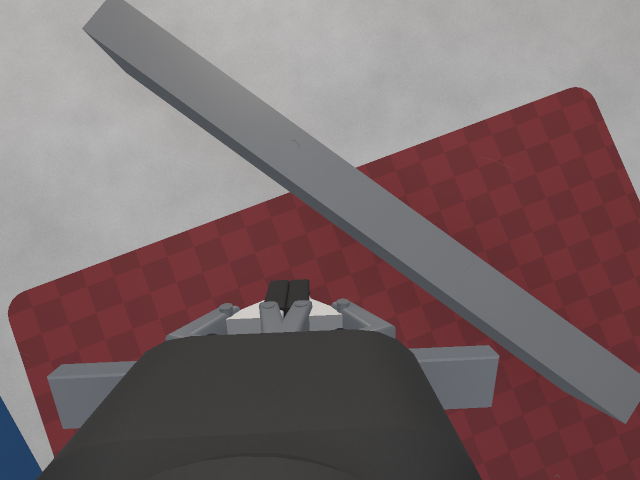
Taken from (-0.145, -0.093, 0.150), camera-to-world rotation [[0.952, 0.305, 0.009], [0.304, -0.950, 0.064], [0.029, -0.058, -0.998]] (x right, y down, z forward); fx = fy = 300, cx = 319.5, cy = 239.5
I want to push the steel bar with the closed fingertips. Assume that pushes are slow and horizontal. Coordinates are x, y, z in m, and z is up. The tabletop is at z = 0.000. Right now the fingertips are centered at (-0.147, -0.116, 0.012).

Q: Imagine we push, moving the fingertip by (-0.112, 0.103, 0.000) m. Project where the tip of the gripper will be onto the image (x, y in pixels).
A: (133, 21)

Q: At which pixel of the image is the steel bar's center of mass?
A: (358, 209)

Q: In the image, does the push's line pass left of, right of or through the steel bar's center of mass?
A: Left of it

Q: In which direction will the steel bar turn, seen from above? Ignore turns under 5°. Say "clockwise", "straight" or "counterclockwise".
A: clockwise
